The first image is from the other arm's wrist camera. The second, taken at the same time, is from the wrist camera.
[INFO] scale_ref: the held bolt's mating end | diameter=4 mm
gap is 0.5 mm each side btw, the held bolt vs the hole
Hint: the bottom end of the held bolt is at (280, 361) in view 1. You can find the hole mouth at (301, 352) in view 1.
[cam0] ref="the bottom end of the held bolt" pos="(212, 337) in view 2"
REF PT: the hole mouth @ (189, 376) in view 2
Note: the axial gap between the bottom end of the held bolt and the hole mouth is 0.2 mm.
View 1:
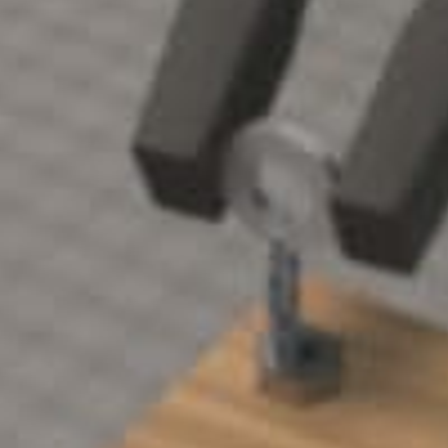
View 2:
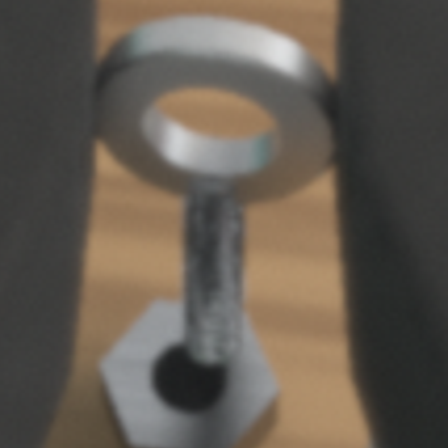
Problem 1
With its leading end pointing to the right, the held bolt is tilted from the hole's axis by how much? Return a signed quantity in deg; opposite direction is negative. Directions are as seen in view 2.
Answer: 0
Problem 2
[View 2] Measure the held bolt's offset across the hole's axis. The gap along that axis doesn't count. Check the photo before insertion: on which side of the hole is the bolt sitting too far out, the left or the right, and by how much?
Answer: The right, 1 mm
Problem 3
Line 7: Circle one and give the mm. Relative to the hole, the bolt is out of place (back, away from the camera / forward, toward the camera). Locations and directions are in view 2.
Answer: Back, away from the camera, 3 mm
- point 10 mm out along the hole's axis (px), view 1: (303, 280)
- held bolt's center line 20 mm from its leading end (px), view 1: (284, 213)
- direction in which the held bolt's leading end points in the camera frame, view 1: [-0.02, 0.67, 0.74]
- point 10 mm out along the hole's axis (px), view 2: (189, 287)
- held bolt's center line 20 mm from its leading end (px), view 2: (214, 149)
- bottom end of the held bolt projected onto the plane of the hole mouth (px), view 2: (212, 338)
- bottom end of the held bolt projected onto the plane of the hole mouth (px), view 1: (280, 362)
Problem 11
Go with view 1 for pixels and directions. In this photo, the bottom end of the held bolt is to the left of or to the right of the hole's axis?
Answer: left
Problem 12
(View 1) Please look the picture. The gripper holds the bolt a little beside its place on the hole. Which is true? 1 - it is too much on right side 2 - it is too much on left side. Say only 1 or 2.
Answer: 2
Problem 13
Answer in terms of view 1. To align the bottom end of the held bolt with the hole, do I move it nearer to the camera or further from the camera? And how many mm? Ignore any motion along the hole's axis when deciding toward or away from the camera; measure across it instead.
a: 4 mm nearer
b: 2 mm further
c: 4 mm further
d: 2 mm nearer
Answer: b
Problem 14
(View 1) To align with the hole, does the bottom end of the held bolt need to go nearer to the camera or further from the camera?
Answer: further
